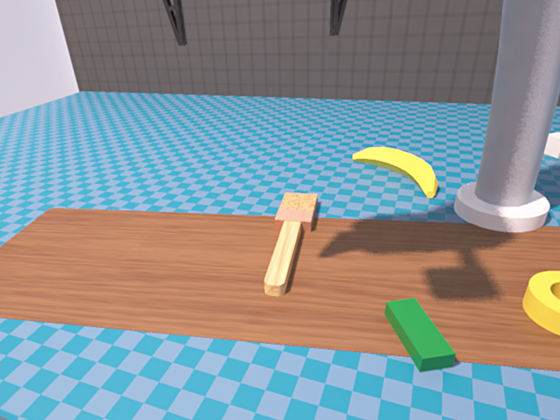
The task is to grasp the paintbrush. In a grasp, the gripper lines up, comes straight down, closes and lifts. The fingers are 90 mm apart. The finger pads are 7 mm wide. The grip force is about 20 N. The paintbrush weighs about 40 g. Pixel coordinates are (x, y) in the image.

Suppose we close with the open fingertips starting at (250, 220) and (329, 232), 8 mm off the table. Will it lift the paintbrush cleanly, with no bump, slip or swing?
Yes
